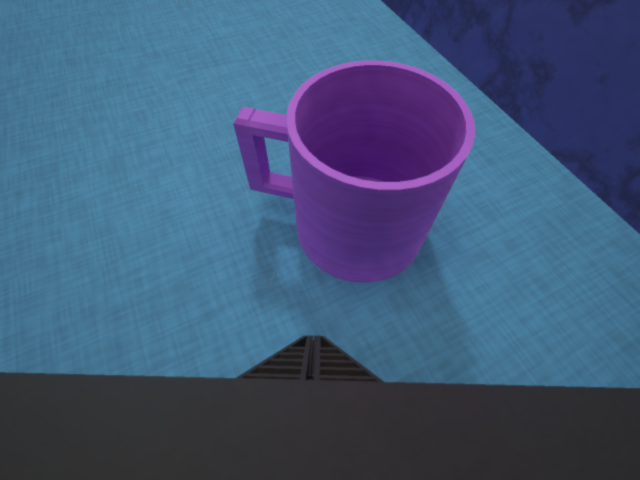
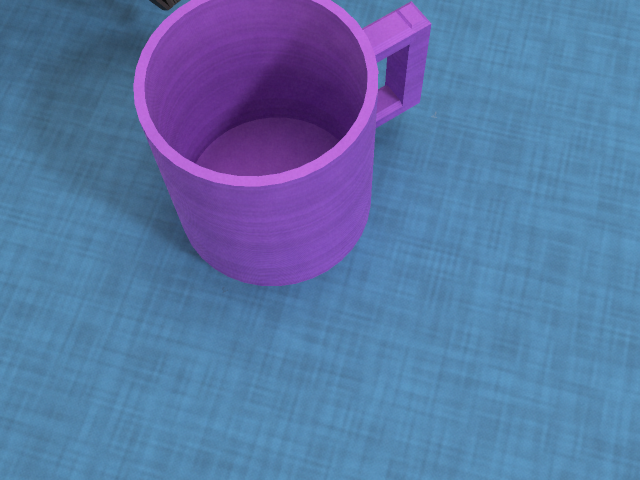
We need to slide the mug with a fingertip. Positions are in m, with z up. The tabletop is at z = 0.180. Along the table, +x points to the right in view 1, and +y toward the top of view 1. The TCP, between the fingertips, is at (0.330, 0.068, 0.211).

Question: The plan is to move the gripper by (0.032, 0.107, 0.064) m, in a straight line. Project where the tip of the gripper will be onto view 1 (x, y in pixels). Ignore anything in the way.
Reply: (389, 52)

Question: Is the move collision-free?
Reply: No.
